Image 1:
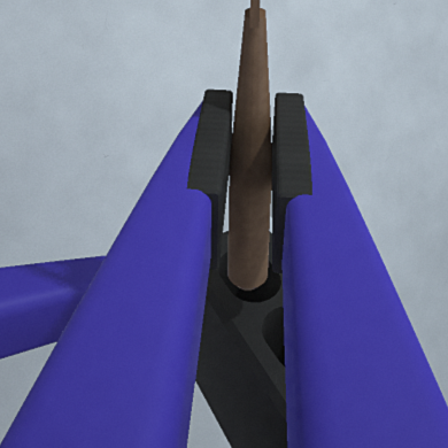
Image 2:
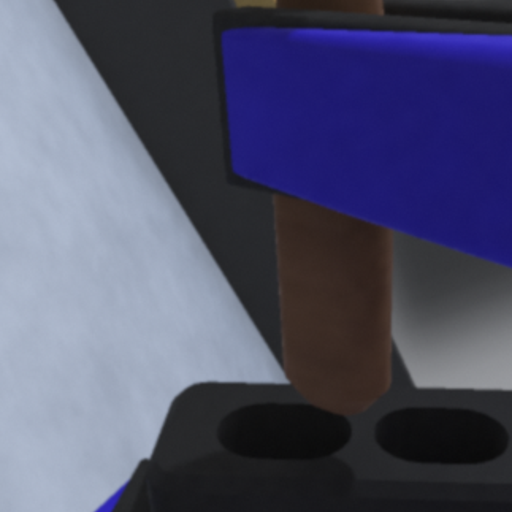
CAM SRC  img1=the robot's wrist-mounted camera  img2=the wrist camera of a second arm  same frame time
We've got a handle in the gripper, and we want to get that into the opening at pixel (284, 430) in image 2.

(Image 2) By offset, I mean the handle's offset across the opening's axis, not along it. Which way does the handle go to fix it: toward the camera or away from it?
Away from the camera, 6 mm.

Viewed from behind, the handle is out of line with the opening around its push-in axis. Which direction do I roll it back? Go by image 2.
Counterclockwise

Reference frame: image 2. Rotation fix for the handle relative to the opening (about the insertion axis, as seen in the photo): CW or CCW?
CCW

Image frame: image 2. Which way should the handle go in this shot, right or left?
It should go left.

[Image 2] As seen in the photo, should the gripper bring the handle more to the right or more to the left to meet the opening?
It should bring it more to the left.
